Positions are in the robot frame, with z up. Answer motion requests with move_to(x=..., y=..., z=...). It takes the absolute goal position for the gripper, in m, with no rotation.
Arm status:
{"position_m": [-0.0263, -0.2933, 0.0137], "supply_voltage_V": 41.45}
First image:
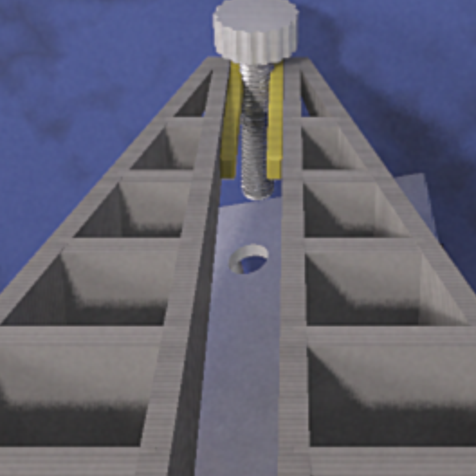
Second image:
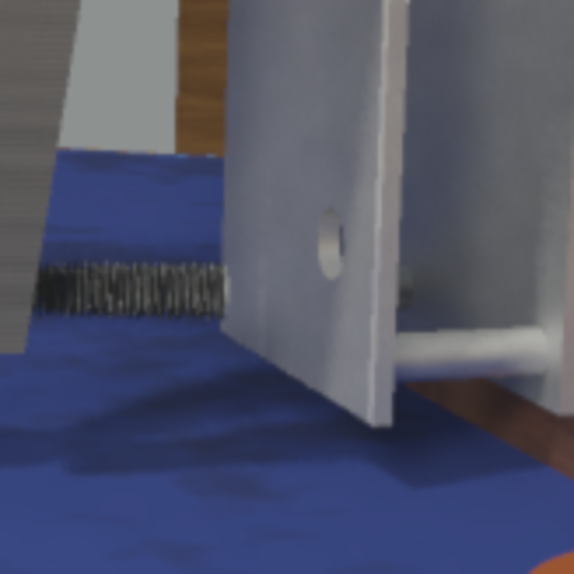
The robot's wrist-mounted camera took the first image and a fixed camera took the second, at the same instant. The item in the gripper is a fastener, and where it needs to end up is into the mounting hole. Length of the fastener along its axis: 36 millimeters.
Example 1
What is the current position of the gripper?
[-0.0263, -0.2933, 0.0137]
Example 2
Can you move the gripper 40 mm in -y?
move_to(x=-0.0263, y=-0.3333, z=0.0137)
